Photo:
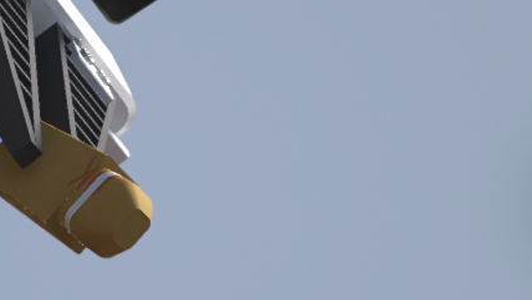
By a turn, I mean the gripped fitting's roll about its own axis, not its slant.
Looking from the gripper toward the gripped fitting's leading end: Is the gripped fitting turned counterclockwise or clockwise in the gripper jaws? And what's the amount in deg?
clockwise, 5°

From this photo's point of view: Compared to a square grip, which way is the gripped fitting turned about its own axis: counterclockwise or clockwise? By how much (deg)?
counterclockwise, 5°
